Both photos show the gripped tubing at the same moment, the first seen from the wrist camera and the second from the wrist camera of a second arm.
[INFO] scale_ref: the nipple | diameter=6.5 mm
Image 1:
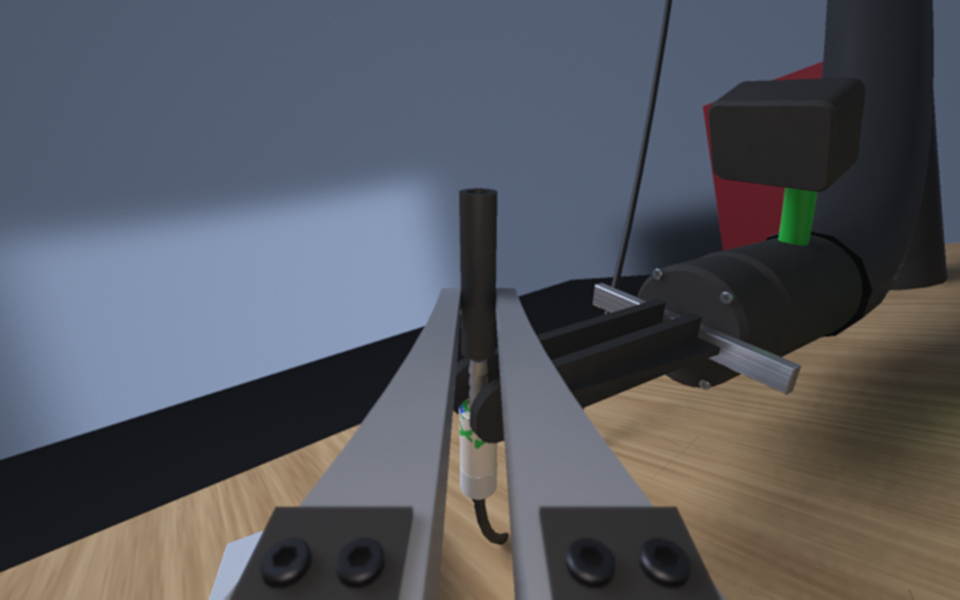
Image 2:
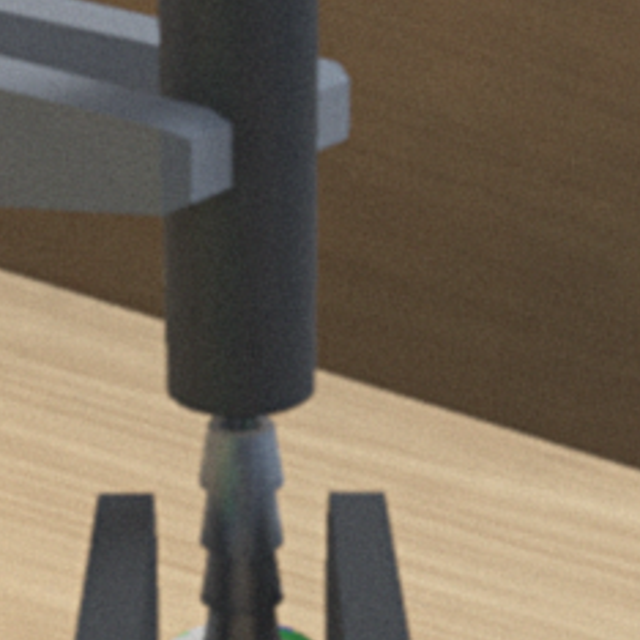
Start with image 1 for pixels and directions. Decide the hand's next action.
It's lined up and straight, so guide it straight on.
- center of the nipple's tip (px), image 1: [478, 358]
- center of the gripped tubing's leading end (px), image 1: [478, 352]
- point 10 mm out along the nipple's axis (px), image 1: [478, 331]
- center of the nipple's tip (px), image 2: [240, 424]
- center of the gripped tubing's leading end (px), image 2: [240, 392]
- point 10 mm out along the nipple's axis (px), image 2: [240, 293]
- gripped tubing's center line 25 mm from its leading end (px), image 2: [238, 47]
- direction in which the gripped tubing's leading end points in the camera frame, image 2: [0.01, 0.91, 0.41]
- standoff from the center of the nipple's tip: 2.5 mm
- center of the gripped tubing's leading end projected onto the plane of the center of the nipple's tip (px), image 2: [240, 424]
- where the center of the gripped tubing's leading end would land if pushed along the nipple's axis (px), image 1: [478, 358]
